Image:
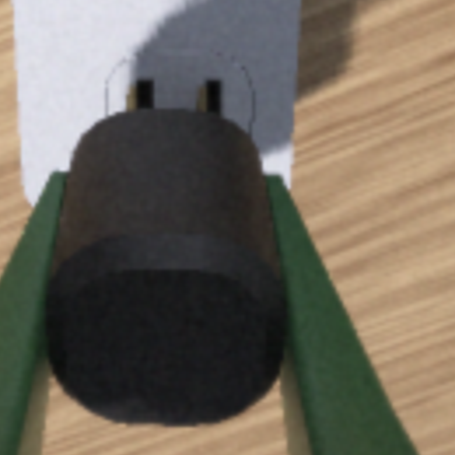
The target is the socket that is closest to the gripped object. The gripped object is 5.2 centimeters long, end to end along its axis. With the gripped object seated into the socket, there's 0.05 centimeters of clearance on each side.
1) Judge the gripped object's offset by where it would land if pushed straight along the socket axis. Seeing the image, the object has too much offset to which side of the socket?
The left

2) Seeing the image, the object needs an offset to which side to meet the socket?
The right

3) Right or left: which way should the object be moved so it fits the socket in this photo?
right
